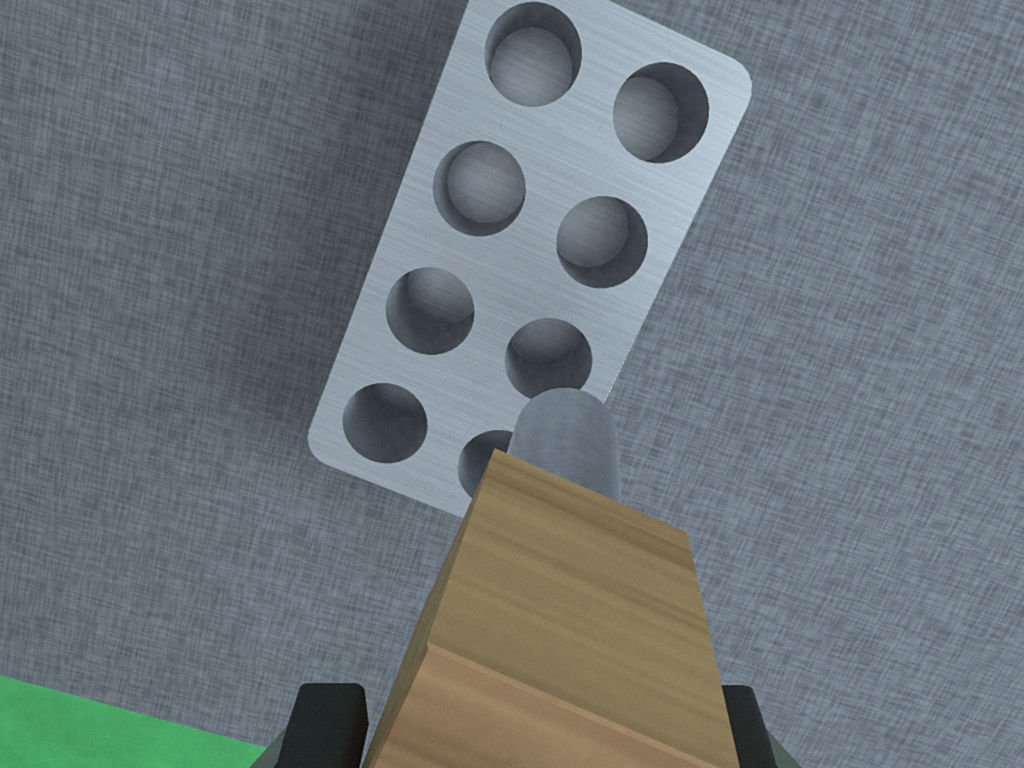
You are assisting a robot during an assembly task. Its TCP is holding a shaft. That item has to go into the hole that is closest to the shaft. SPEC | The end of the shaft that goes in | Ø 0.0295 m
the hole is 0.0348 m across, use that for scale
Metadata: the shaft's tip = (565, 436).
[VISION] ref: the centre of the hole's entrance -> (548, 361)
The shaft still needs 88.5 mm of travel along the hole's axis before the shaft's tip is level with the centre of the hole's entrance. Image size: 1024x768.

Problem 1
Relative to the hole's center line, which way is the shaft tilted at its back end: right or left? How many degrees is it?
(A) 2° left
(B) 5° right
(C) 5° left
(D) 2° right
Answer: C
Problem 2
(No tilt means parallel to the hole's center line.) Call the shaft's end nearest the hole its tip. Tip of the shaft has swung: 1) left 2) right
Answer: 2
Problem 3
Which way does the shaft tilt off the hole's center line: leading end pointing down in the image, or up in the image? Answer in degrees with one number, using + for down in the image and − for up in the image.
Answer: 0
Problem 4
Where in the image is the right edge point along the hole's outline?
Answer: (592, 361)
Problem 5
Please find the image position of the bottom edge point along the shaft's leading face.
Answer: (564, 484)
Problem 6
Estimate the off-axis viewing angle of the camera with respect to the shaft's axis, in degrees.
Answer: 21°
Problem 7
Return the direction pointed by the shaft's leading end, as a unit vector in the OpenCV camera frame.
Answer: [0.11, -0.29, 0.95]
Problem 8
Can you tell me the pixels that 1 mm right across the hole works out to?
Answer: 2.5
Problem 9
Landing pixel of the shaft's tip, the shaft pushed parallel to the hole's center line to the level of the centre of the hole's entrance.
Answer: (554, 358)
